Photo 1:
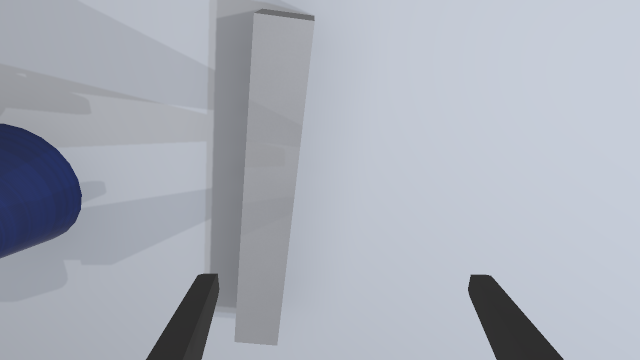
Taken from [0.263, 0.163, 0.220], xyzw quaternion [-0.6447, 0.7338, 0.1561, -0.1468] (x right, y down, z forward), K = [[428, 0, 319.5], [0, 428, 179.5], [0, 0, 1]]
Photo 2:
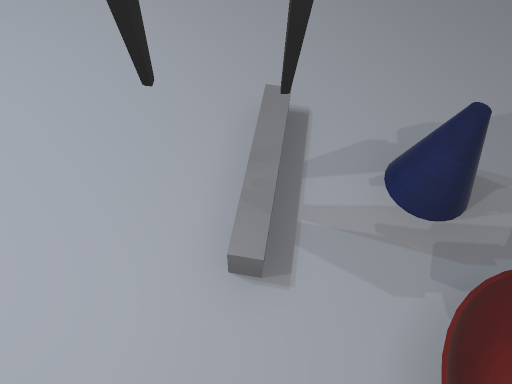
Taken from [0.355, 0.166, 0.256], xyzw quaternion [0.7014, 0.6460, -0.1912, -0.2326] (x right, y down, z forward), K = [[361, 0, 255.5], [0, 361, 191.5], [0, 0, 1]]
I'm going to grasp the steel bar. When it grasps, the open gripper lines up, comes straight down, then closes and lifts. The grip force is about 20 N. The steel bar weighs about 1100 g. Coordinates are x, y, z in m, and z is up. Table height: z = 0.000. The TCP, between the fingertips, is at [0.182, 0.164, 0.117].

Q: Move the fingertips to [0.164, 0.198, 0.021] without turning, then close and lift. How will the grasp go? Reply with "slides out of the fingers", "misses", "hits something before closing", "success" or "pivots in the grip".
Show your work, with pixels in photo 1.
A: Open fingertips: [198, 199] and [342, 199]
Their height above the table: 0.021 m
Way in: clear.
The fingers overlap it by 0.011 m from their tips.
Width at the pads: 0.025 m
Once gripped, the pads press on it about 5° from head-on.
Weight: about 1100 g
Center of mass: [270, 194], 0.001 m horizontally from the middle of where it's gripped
The pads can hold that.
Answer: success
